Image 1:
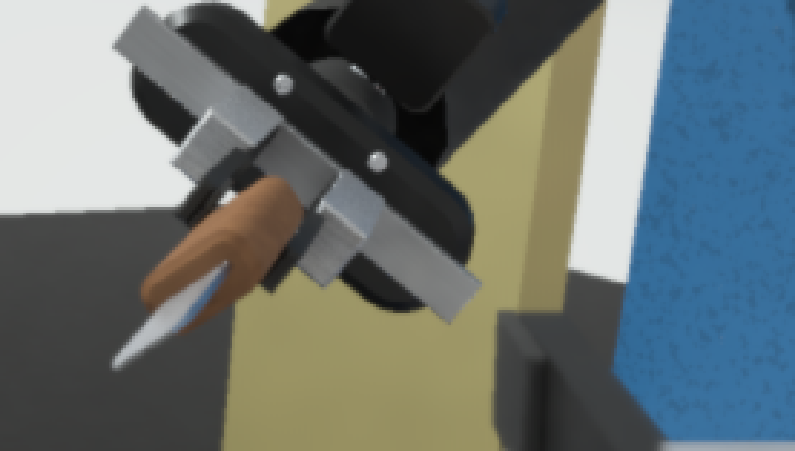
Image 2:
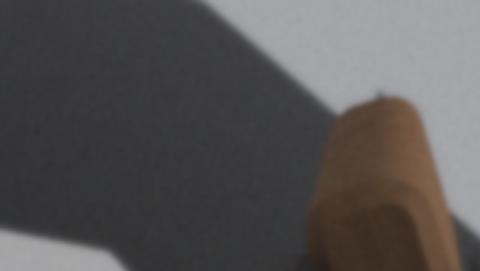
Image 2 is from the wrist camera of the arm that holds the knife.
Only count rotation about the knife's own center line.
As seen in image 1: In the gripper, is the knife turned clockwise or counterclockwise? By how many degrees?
17° clockwise

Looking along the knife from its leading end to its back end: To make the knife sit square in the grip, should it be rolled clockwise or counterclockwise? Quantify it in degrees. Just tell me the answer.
17° counterclockwise
